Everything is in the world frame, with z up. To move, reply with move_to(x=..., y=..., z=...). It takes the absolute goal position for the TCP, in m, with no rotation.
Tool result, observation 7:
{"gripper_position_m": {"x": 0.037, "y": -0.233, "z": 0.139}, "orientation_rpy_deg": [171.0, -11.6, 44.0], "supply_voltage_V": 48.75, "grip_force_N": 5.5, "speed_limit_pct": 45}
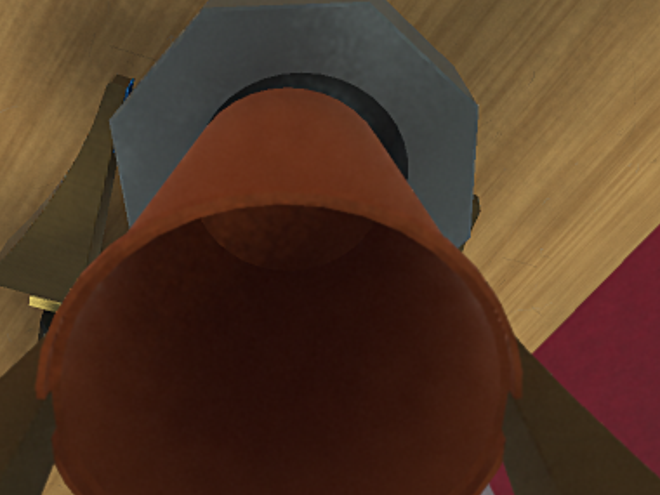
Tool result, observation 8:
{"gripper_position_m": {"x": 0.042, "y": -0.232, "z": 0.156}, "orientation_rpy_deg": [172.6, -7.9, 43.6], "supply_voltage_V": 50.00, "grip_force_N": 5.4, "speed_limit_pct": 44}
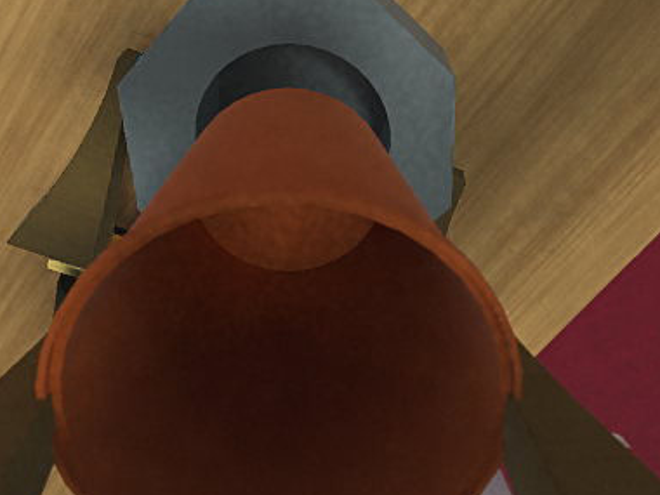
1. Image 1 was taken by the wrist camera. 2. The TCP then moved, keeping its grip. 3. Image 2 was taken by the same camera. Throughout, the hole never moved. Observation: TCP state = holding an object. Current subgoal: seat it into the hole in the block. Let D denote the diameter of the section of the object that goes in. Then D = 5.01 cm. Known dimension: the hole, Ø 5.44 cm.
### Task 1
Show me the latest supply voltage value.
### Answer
50.00 V

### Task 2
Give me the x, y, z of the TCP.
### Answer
{"x": 0.042, "y": -0.232, "z": 0.156}

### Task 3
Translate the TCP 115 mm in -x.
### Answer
move_to(x=-0.073, y=-0.232, z=0.156)
